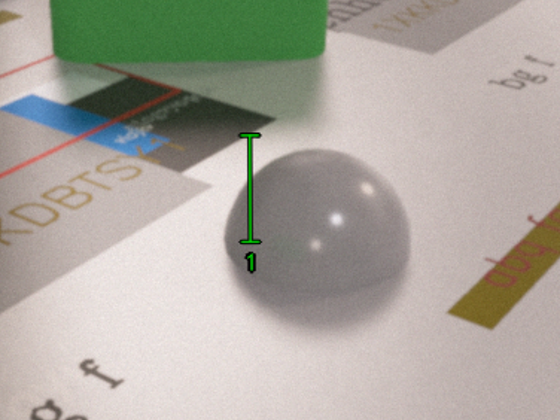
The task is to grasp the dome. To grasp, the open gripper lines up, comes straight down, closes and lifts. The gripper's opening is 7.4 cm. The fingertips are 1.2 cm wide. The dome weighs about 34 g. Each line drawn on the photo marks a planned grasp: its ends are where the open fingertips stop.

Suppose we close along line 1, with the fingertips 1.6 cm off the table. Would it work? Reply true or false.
false
